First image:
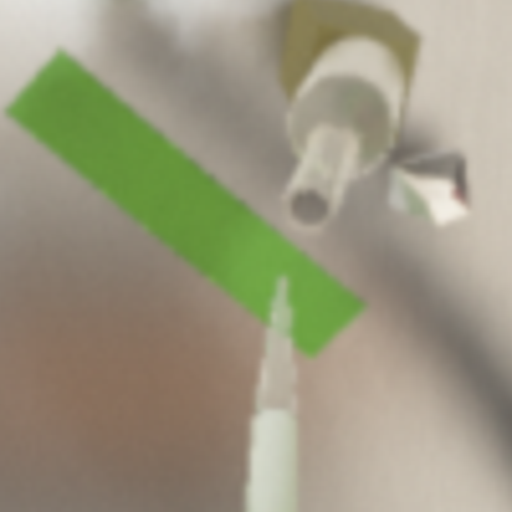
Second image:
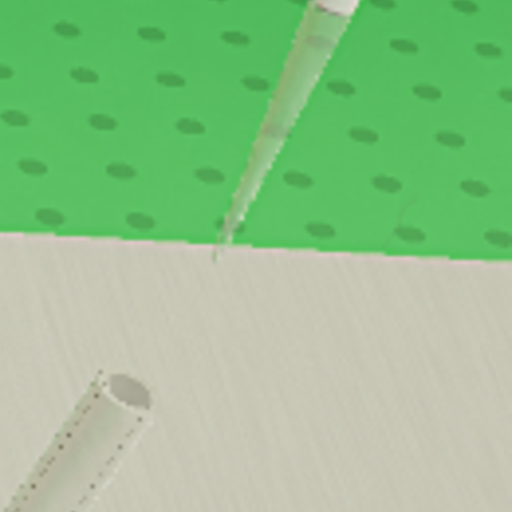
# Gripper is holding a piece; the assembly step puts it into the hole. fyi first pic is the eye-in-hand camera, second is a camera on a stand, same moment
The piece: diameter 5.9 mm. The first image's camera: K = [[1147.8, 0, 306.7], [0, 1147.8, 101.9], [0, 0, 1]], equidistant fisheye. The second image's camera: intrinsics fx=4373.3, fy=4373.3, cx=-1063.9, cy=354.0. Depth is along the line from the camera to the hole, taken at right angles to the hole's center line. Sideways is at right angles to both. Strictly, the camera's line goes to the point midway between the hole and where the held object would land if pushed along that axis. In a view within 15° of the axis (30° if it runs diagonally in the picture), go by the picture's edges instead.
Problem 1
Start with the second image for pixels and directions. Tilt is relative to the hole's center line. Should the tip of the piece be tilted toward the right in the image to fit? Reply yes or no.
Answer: no
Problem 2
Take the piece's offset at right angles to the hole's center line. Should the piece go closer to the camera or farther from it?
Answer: Closer
